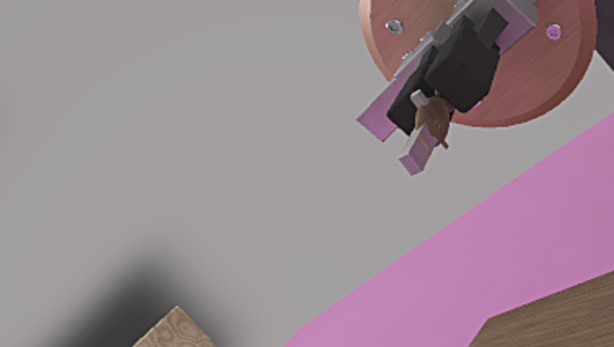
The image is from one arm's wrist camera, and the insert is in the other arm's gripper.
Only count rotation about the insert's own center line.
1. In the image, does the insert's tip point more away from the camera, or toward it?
toward
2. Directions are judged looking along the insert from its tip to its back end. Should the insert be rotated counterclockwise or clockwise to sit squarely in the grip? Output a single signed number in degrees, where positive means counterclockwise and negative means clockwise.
+13
